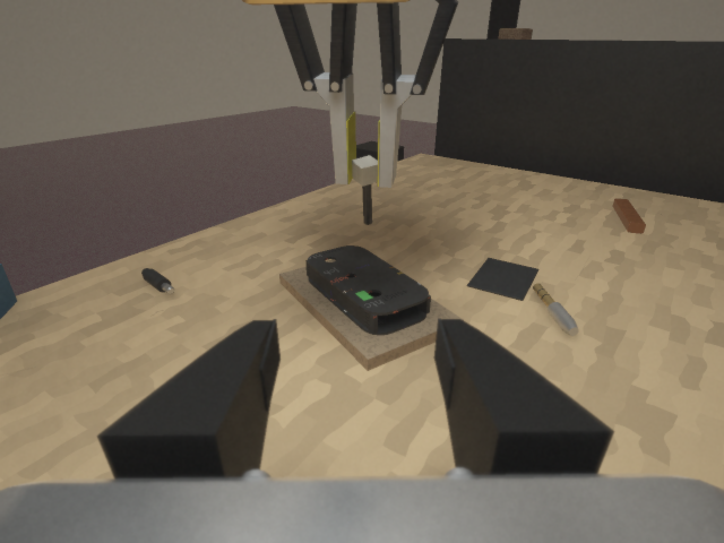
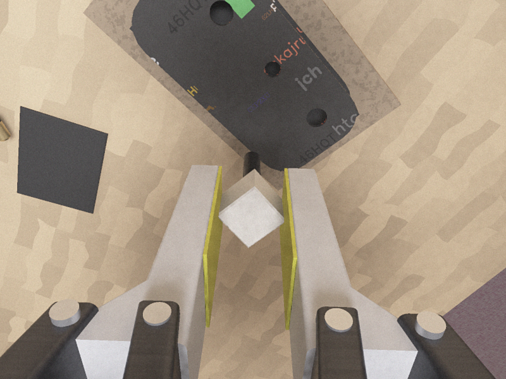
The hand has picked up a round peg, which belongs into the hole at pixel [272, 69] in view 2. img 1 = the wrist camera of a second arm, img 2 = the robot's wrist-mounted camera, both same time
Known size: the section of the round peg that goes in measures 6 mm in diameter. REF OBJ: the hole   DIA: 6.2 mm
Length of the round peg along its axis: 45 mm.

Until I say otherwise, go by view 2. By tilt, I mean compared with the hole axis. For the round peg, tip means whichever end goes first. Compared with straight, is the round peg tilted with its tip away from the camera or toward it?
It's tilted with its tip away from the camera.
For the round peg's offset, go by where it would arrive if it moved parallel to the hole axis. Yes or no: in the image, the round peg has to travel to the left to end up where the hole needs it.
No
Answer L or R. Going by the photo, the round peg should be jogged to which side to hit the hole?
R
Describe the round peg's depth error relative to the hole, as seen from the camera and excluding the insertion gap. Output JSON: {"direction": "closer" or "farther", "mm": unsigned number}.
{"direction": "farther", "mm": 22.2}
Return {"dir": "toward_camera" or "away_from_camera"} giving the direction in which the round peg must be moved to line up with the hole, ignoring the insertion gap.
{"dir": "toward_camera"}
